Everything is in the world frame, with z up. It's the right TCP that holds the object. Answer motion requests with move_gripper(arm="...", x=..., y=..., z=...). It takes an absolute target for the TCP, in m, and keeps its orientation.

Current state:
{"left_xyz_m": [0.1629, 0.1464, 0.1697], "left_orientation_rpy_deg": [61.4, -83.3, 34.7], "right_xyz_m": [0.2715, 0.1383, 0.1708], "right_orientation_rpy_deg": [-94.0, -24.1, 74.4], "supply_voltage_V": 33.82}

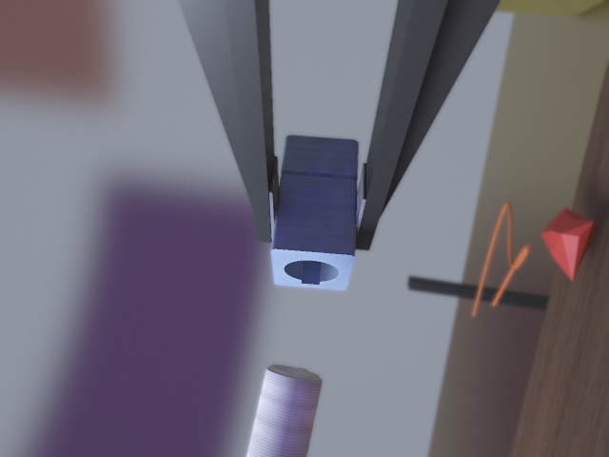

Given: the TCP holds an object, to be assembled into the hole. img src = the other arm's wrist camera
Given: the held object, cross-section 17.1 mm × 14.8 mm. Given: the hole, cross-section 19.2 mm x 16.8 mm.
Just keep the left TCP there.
move_gripper(arm="left", x=0.1629, y=0.1464, z=0.1697)
